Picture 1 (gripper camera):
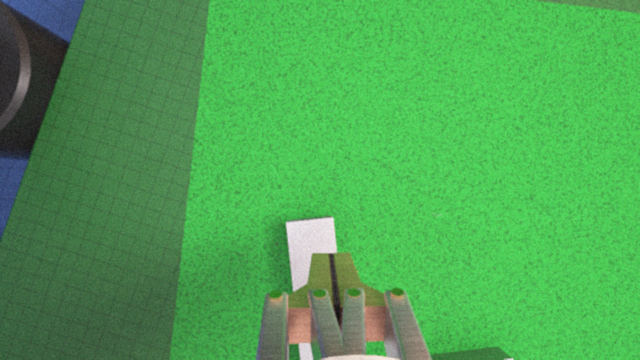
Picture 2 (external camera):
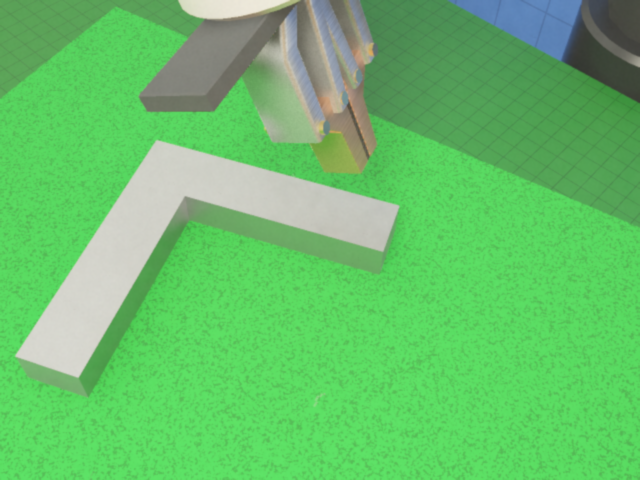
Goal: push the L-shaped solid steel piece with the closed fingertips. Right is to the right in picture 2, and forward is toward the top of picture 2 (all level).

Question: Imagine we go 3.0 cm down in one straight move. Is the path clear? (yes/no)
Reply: yes
